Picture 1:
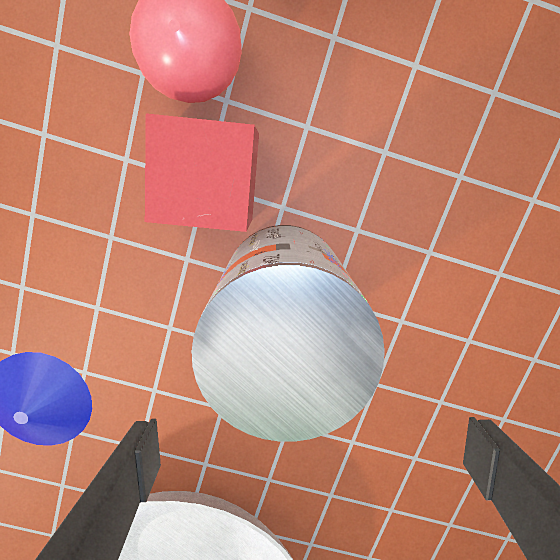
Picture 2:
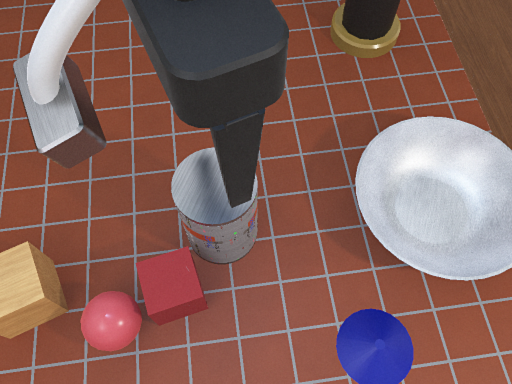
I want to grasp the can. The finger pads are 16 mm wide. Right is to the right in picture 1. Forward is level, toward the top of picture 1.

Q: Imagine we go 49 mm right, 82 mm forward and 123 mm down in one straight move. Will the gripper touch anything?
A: Yes.
